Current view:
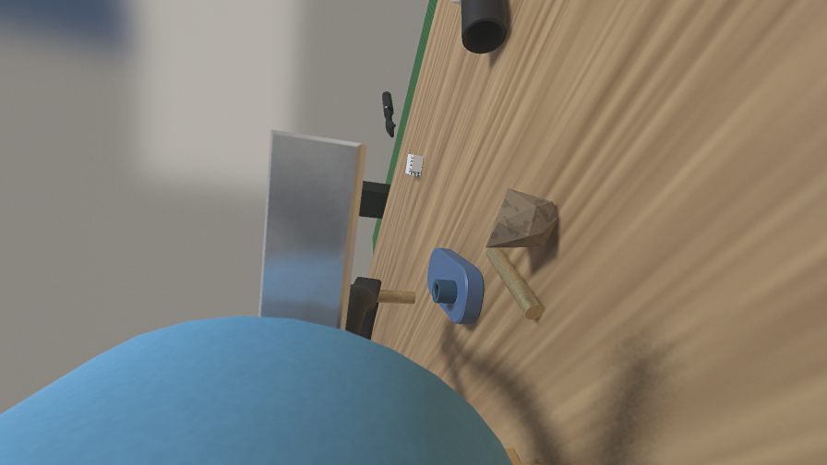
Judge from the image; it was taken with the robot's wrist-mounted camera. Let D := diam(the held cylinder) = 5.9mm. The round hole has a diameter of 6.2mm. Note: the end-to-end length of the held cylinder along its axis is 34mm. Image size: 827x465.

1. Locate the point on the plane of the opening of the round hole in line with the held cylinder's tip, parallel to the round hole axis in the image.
(428, 298)

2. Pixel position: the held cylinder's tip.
(413, 297)

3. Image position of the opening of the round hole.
(435, 290)

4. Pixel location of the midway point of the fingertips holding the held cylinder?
(367, 291)

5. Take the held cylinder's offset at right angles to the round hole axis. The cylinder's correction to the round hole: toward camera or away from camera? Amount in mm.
Toward camera, 10.7 mm.

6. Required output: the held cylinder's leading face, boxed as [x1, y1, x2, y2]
[412, 291, 415, 304]
